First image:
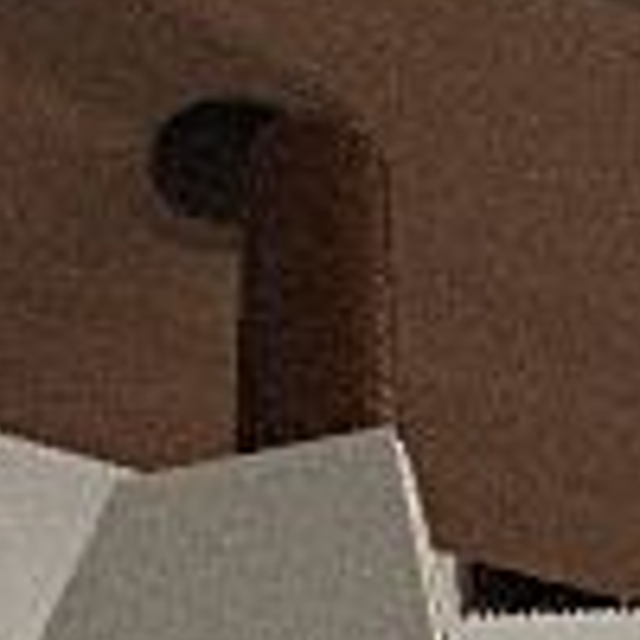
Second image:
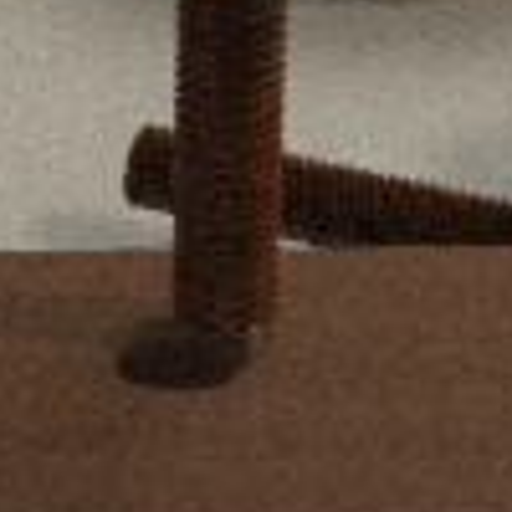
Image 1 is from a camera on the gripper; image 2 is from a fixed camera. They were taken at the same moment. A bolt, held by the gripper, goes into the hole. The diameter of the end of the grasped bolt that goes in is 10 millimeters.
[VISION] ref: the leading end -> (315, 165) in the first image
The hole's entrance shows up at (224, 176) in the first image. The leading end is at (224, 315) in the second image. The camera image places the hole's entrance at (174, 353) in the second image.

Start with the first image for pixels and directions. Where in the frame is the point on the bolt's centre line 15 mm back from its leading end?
(316, 314)
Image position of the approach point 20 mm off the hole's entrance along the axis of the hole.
(230, 371)
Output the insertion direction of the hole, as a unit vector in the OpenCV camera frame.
[-0.08, -0.66, 0.75]
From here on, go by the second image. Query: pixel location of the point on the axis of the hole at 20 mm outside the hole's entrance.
(183, 159)
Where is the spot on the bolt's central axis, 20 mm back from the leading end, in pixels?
(228, 127)
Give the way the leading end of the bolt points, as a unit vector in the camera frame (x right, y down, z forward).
[0.04, 0.86, 0.51]
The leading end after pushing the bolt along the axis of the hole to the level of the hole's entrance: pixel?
(223, 330)
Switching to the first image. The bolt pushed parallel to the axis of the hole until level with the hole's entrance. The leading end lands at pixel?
(314, 151)
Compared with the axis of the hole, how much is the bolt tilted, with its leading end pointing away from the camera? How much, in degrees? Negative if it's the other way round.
-2
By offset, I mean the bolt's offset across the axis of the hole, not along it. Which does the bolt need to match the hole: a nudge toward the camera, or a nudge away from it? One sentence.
It needs a nudge away from the camera.
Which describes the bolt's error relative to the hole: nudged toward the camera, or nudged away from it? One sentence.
It's nudged toward the camera.
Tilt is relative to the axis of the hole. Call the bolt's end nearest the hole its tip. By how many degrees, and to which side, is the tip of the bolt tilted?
3° to the right
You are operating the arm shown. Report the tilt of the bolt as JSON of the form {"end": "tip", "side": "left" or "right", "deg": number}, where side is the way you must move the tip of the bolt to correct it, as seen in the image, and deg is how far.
{"end": "tip", "side": "left", "deg": 3}
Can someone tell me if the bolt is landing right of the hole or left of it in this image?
It's landing right of it.
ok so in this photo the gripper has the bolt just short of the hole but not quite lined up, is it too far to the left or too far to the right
too far to the right
